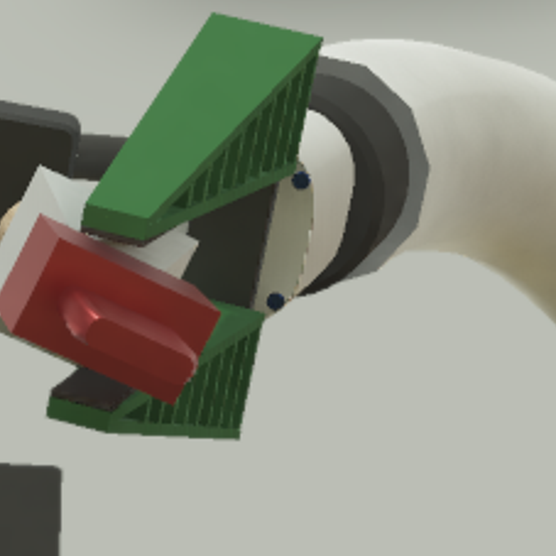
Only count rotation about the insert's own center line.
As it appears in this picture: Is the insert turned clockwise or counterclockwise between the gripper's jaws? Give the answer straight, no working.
clockwise
